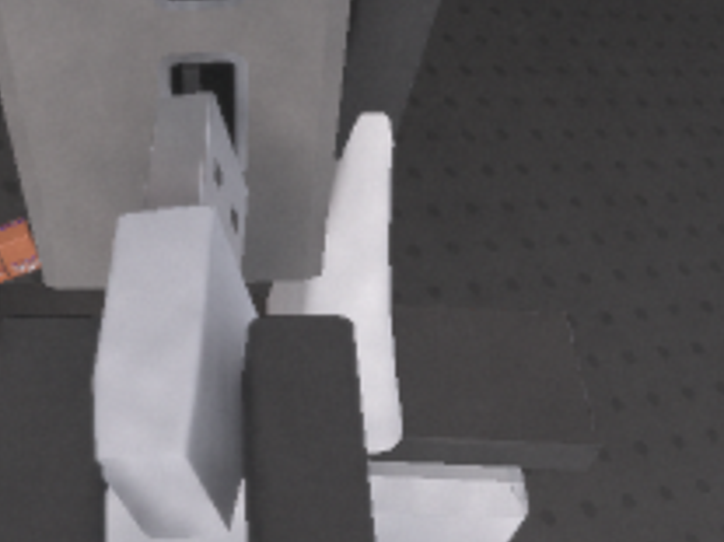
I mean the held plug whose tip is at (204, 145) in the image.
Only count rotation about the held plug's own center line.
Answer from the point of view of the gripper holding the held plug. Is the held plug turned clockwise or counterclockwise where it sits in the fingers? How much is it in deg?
Counterclockwise, 17.0 degrees

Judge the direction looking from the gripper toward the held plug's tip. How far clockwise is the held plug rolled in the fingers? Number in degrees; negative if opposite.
-17.0

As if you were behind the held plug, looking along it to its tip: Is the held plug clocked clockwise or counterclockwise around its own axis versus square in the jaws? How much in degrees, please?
Counterclockwise, 17.0 degrees
